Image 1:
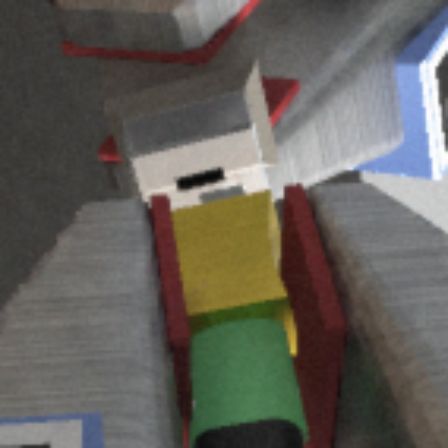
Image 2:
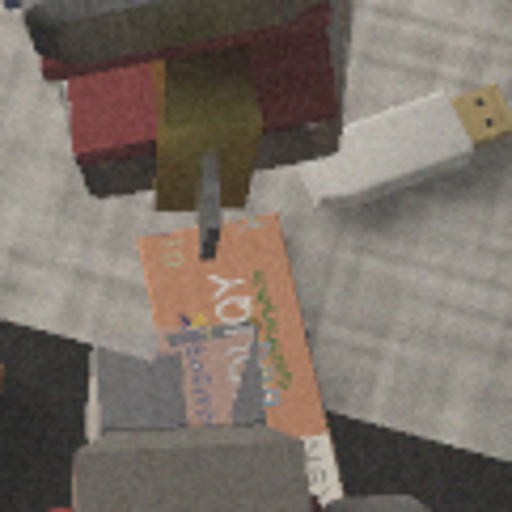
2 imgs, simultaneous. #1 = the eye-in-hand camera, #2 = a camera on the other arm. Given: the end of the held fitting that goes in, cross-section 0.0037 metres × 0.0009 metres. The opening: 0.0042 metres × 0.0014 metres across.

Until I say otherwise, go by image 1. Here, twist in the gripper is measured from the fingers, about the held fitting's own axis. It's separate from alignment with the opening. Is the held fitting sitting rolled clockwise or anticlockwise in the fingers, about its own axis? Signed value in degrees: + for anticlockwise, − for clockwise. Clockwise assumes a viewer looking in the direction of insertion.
12
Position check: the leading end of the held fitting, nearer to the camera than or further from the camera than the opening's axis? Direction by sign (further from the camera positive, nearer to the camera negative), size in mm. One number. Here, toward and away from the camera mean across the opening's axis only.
-3.1
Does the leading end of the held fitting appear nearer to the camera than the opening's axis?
Yes
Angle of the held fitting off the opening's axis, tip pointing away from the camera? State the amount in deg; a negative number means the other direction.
2
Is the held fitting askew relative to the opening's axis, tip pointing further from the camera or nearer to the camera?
Further
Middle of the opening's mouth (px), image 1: [200, 179]
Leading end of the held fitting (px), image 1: [222, 192]
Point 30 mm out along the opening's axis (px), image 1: [240, 426]
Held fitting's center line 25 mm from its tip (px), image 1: [243, 405]
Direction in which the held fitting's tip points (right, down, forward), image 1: [0.05, -0.62, 0.78]
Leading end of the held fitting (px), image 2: [210, 244]
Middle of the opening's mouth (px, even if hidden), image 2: [165, 369]
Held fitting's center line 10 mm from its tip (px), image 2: [201, 97]
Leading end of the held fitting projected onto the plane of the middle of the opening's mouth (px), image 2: [221, 352]
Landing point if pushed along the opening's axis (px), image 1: [213, 148]
